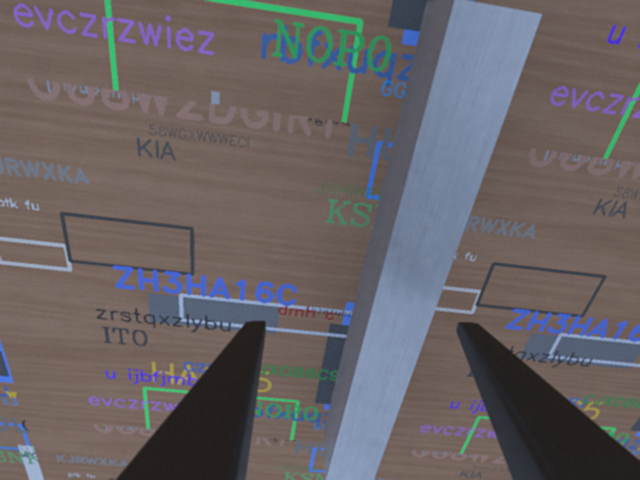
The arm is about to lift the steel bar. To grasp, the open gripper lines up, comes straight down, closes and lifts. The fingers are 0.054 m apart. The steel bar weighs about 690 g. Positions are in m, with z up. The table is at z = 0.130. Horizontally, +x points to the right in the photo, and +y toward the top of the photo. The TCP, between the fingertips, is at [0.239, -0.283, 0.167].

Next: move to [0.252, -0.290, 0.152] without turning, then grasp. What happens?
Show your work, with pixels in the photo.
Open fingertips: [313, 312] and [479, 313]
Their height above the table: 0.022 m
Way in: clear.
The fingers overlap it by 0.004 m from their tips.
Width at the pads: 0.020 m
Once gripped, the pads press on it about 10° from head-on.
Weight: about 690 g
Center of mass: [392, 299], 0.002 m horizontally from the middle of where it's gripped
The pads can hold that.
Answer: It's held firmly, and lifts cleanly.

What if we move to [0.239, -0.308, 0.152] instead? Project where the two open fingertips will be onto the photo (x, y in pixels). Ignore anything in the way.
[275, 354] and [432, 354]

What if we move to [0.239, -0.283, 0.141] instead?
[274, 275] and [434, 276]

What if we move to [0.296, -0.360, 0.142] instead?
[419, 425] and [544, 426]

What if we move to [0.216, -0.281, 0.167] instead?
[184, 321] and [377, 323]

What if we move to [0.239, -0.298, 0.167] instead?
[272, 363] and [451, 364]

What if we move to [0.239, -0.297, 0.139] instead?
[276, 304] and [427, 305]
